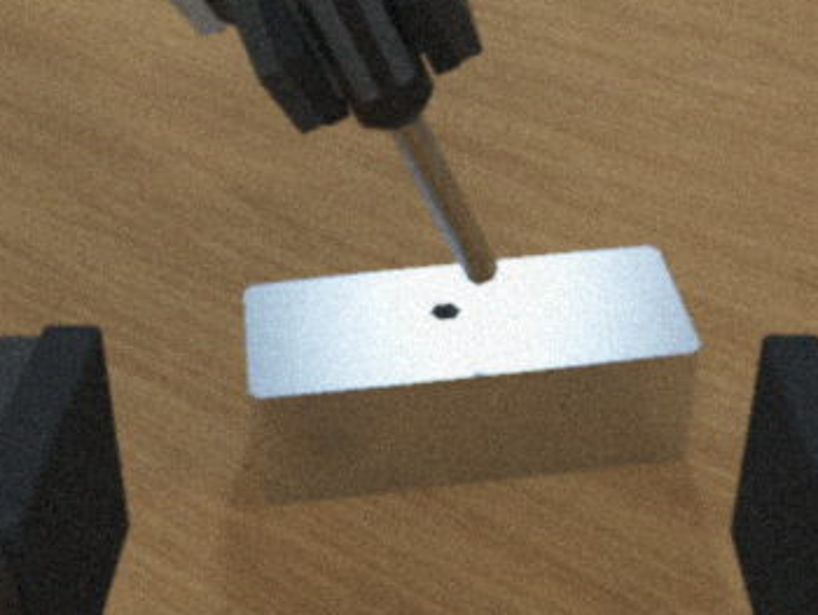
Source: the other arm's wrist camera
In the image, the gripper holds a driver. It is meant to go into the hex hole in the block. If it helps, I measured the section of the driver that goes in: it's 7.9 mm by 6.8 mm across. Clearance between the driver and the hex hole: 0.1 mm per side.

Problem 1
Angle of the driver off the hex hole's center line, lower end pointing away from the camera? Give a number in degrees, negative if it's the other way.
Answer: 4

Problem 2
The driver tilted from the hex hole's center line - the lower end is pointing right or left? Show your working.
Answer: Lower end at [484, 276]
50 mm back along its center line: [391, 93]
If it were straight, that would be at [483, 66]
The difference has a component of 92.6 px left
At about 5.09 px/mm, that's 92.6 / 5.09 = 18.2 mm
Its back end leans asin(18.2 / 50) = 21° that way, so its lower end points right
Answer: Right

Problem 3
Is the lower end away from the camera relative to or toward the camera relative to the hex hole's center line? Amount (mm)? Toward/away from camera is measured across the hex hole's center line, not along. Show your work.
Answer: Lower end at [484, 276], hex hole at [445, 311]
Gap along the axis ≈ 13.4 mm
Pushed straight in, it lands at [485, 324]
Its miss has a component of 14.0 px toward the camera
Scale that way ≈ 2.63 px/mm
Offset = 14.0 / 2.63 = 5.3 mm
Answer: 5.3 mm toward
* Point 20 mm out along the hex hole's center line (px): [443, 238]
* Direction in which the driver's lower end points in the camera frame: [0.38, 0.64, 0.66]
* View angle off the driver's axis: 53 degrees
